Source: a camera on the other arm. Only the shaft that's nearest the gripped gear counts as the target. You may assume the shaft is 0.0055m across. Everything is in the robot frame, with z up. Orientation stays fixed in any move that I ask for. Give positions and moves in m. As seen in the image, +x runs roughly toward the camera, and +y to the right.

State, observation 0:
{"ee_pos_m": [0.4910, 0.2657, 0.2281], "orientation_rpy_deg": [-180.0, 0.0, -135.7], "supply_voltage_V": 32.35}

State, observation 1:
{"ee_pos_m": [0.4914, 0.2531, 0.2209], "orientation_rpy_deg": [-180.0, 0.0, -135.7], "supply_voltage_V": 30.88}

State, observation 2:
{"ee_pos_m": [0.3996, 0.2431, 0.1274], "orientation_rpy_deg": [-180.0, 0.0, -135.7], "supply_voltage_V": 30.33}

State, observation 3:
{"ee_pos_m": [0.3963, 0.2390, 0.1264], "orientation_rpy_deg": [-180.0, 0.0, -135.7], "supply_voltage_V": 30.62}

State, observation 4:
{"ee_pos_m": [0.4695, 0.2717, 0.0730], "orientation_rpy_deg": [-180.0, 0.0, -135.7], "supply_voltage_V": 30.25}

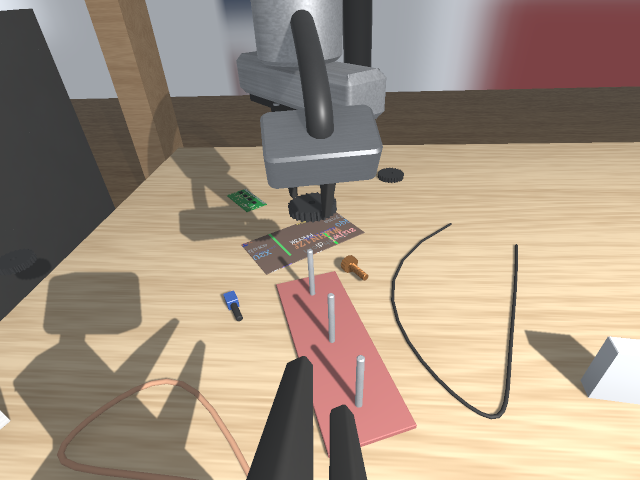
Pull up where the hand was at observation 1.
[0.4914, 0.2531, 0.2209]

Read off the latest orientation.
[-180.0, 0.0, -135.7]

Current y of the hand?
0.2717
